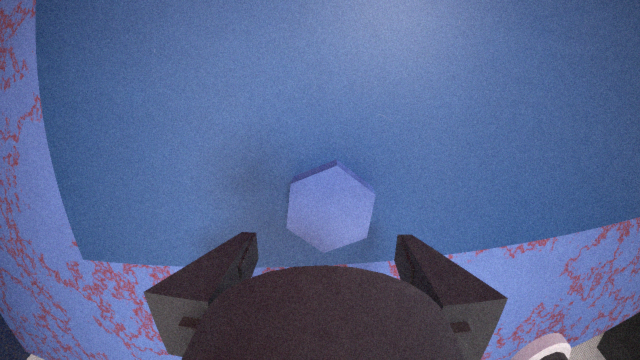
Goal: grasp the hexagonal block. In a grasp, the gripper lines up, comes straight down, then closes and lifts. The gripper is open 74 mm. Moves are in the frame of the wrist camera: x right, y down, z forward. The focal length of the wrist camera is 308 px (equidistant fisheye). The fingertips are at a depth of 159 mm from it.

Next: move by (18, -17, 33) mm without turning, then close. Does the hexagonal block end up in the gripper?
No.

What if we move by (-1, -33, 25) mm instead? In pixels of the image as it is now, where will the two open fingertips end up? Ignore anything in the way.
(263, 183) and (385, 185)

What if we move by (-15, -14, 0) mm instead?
(229, 218) and (367, 222)

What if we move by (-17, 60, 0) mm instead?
(235, 341) and (360, 347)

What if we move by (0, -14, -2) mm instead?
(256, 219) and (397, 221)
